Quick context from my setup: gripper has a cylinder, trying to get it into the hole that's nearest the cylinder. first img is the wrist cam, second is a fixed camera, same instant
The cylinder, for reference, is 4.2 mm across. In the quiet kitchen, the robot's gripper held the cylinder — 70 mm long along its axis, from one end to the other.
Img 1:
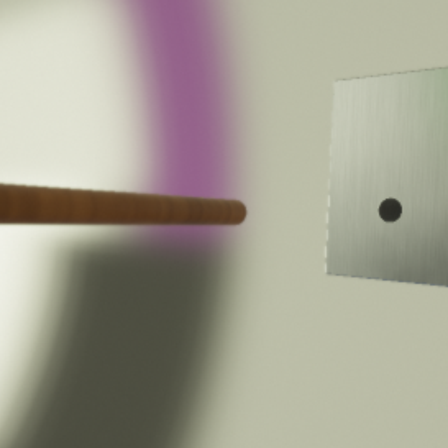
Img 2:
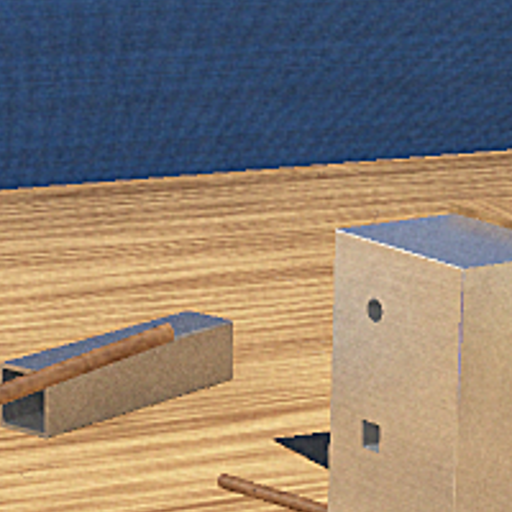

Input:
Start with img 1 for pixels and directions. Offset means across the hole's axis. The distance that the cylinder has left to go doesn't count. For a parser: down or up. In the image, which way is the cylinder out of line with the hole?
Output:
down
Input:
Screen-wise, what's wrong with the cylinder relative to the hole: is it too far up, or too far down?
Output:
It's too far down on the screen.
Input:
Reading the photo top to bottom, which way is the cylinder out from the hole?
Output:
Toward the bottom
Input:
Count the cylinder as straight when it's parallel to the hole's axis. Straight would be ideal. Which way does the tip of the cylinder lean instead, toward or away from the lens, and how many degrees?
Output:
Away from the lens, 10.5°
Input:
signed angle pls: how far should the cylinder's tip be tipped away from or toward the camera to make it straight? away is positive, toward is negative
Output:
-10.5°
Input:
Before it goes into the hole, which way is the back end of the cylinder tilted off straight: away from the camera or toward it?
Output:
The back end is tilted 10.5° toward the camera.
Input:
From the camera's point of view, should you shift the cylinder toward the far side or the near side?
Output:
The near side
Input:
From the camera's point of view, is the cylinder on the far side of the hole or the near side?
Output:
The far side
